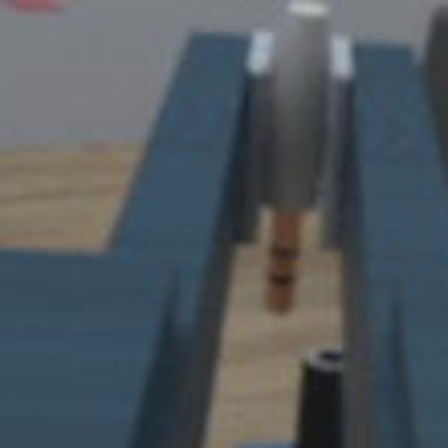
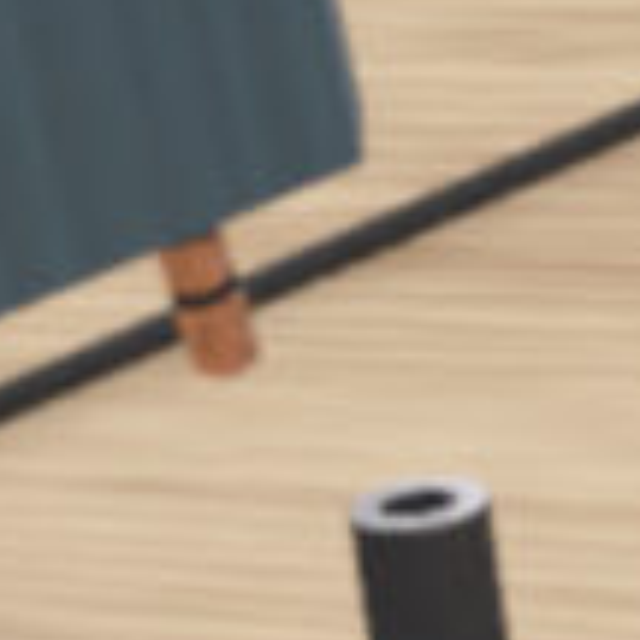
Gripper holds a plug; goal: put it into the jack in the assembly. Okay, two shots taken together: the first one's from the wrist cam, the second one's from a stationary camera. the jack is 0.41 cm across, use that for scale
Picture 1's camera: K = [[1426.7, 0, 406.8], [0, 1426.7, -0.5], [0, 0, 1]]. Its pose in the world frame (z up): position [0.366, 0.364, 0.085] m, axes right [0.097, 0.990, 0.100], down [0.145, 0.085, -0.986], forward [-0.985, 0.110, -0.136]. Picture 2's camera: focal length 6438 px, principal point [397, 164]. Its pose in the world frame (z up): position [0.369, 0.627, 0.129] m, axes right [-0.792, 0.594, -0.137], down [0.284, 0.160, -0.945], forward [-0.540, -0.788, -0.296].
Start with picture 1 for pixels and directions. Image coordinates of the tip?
[278, 309]
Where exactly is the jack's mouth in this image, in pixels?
[331, 357]
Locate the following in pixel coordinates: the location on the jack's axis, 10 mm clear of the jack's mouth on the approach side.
[339, 278]
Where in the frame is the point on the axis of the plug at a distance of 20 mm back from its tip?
[294, 152]
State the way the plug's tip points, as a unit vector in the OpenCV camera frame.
[-0.11, 0.95, 0.30]
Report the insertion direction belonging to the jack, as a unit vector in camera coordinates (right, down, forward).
[-0.10, 0.99, 0.14]
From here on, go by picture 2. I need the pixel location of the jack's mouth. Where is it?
[418, 503]
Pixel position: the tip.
[230, 368]
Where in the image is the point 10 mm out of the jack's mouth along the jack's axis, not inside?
[390, 316]
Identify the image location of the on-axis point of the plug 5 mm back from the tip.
[202, 280]
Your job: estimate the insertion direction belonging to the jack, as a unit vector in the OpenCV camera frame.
[0.14, 0.95, 0.30]
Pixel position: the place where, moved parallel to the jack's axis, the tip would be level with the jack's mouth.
[252, 506]
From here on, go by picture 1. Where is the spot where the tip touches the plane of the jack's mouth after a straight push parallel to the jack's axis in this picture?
[272, 371]
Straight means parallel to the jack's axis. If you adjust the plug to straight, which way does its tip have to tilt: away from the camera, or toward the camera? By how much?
Toward the camera, 10 degrees
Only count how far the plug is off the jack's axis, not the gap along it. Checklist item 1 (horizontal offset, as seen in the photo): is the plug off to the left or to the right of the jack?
Left
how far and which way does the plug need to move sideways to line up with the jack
6.8 mm right
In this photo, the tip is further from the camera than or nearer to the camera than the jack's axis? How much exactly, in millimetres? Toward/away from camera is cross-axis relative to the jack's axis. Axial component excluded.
nearer, 5.6 mm
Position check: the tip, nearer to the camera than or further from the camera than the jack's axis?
nearer
